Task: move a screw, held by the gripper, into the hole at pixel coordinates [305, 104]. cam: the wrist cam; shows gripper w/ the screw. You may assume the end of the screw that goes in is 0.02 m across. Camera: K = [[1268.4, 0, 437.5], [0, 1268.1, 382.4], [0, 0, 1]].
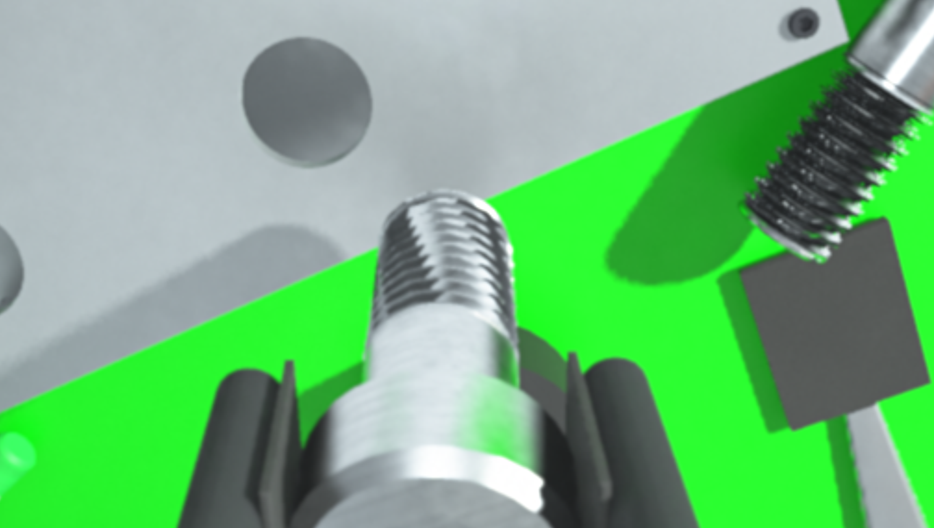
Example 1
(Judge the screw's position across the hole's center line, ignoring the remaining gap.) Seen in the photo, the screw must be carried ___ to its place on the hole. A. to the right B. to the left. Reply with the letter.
B
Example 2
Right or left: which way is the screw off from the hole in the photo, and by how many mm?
Right, 22.5 mm
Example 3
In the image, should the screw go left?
Yes
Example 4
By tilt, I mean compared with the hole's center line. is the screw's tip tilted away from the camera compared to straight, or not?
no
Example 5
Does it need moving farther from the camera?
No.
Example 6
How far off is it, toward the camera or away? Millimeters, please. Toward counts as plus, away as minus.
-14.2 mm
